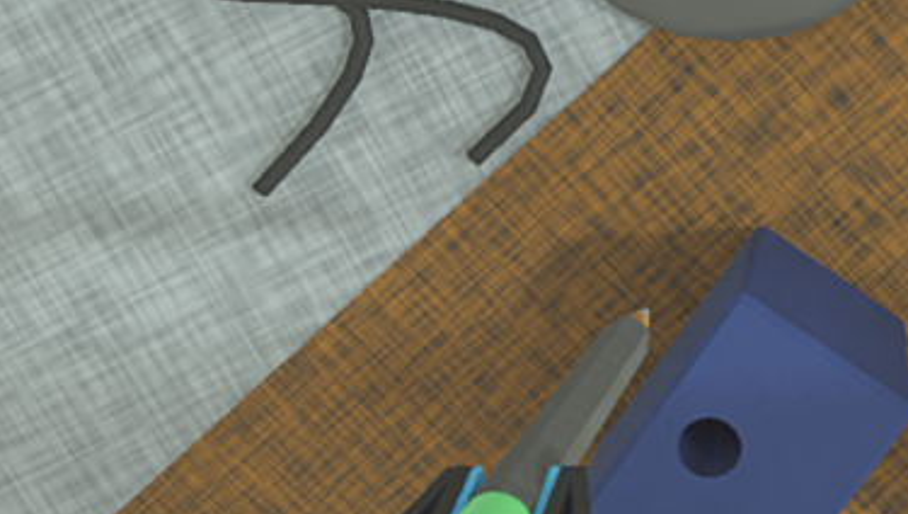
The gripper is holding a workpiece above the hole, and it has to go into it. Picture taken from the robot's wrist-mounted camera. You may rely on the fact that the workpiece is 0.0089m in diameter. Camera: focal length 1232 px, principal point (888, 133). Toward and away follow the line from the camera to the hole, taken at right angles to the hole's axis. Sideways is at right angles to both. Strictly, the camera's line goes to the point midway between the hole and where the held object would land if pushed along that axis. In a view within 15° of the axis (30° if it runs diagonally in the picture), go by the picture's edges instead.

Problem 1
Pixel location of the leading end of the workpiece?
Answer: (645, 311)
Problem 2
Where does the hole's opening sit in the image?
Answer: (709, 447)
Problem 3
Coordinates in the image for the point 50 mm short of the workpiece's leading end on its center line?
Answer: (583, 401)
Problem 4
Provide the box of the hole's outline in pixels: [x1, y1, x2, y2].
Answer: [677, 417, 741, 477]
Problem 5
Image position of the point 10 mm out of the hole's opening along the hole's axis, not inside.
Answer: (704, 467)
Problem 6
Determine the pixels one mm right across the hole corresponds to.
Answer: 4.4
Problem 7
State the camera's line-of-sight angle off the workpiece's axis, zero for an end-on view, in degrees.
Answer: 19.6 degrees
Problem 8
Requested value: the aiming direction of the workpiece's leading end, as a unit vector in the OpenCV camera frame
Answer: [0.00, -0.14, 0.99]
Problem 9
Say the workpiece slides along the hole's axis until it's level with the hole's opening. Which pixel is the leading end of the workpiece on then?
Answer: (671, 265)
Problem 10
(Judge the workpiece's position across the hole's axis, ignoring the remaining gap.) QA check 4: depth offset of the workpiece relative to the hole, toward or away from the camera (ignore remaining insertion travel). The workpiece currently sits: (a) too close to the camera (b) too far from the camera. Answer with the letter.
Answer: a
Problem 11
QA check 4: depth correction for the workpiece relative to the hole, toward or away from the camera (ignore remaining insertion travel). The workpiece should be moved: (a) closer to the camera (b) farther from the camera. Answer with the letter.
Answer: b
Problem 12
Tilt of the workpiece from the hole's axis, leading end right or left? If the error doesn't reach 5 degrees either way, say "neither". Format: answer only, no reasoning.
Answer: neither
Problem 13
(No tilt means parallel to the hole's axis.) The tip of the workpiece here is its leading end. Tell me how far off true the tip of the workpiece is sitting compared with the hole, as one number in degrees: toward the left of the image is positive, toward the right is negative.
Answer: -2.0°
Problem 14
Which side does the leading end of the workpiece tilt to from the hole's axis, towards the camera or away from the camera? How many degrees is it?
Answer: away, 1.5 degrees
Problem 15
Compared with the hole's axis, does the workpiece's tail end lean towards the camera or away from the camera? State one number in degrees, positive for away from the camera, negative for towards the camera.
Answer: -1.5
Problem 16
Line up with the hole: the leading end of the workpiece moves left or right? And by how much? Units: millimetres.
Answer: right, 23.0 mm
